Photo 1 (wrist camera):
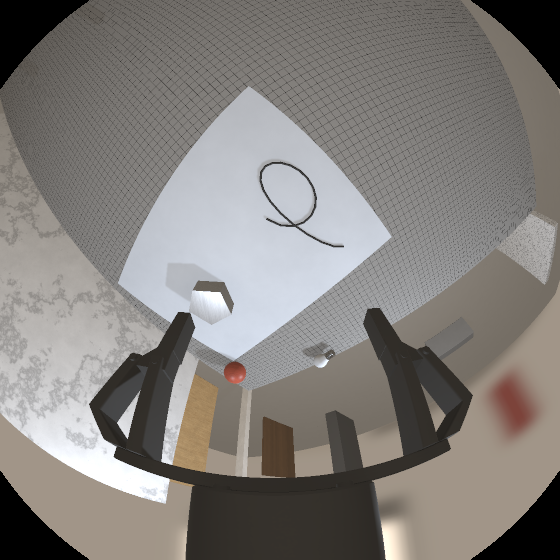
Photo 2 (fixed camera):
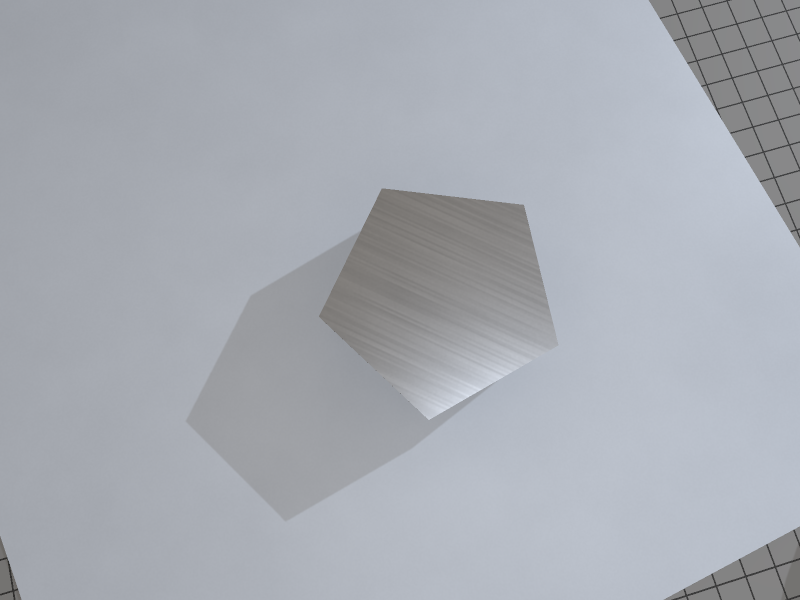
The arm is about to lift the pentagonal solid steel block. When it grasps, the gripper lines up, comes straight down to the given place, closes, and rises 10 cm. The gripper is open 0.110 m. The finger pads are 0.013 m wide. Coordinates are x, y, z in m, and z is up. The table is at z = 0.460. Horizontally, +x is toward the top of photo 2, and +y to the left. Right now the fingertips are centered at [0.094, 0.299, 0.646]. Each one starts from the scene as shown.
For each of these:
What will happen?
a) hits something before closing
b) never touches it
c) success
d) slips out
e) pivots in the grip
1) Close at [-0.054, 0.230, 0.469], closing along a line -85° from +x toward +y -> c
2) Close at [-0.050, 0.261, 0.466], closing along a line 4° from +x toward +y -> d
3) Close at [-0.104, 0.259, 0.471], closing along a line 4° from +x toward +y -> a
